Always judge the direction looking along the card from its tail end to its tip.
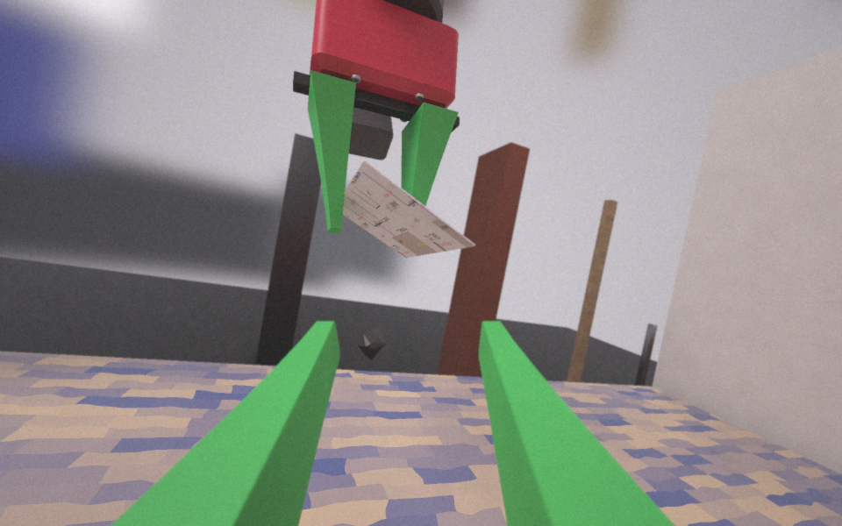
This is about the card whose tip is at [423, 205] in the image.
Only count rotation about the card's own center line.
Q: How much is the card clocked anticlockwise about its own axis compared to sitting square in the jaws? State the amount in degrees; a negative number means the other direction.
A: 28
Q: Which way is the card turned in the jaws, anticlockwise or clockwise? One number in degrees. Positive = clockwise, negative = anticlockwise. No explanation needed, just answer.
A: -28
